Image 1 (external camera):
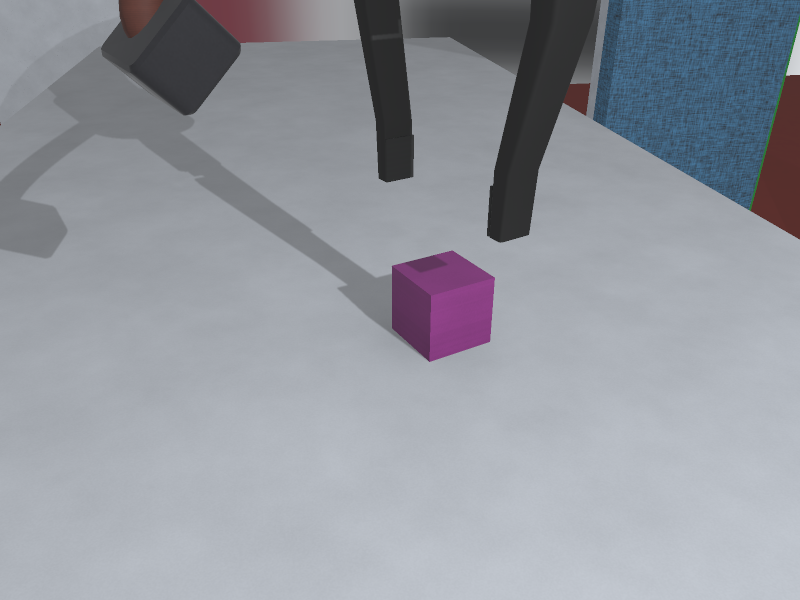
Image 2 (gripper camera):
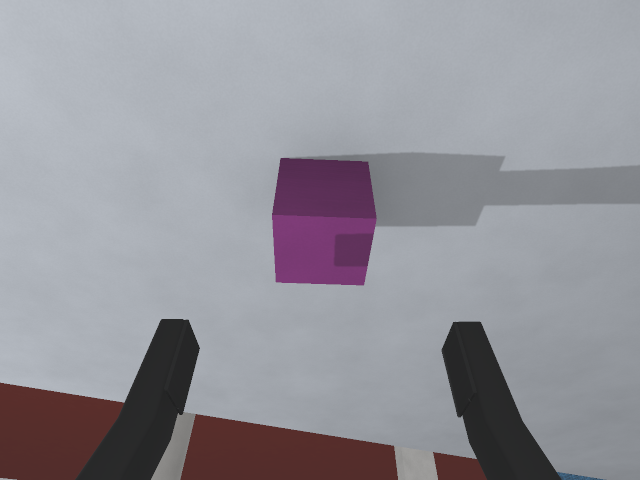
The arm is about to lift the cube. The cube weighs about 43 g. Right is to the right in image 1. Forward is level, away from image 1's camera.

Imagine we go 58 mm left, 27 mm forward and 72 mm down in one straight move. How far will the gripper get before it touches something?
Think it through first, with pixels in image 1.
Path of the gripper's tip: (446, 203) to (333, 310)
Height above the table: 71 mm to -1 mm
After 47 mm, a finger hits the cube at (426, 292).
Answer: About 47 mm
